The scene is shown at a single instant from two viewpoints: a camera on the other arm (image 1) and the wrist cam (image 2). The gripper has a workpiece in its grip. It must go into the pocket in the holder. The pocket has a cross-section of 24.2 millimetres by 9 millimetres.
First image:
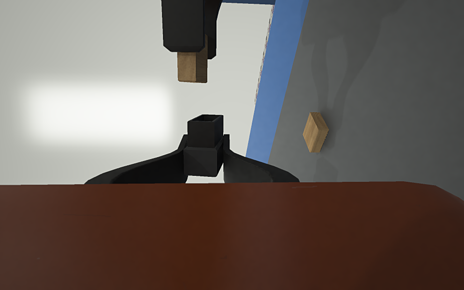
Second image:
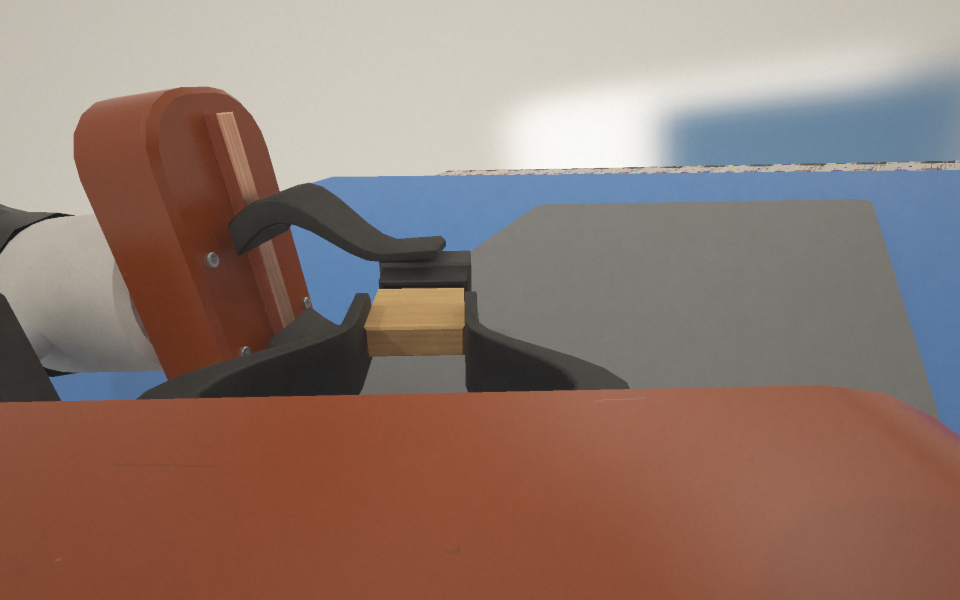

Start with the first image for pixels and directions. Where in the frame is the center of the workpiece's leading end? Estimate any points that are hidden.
[194, 82]
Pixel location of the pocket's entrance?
[207, 117]
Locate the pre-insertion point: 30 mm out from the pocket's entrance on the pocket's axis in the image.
[207, 50]
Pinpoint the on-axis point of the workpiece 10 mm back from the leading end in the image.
[193, 59]
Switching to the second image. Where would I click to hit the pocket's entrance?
[423, 298]
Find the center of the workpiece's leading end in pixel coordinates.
[422, 300]
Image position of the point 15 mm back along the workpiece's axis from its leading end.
[417, 326]
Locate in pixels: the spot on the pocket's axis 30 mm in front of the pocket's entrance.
[415, 347]
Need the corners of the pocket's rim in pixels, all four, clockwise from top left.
[383, 285], [462, 284], [463, 311], [385, 312]
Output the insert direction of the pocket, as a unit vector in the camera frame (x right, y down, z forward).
[-0.04, -0.41, 0.91]
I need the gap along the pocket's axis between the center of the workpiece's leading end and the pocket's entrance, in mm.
16.1
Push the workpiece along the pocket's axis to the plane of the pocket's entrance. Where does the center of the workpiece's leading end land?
[425, 278]
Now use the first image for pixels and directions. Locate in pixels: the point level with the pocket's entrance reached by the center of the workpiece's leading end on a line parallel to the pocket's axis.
[194, 116]
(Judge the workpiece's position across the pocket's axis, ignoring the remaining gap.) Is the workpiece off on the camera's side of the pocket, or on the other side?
the other side
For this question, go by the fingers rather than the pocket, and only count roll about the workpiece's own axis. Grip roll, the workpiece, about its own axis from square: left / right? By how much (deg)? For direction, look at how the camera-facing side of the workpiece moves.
0.0°
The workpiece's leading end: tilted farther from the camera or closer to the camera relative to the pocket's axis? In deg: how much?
0.0°
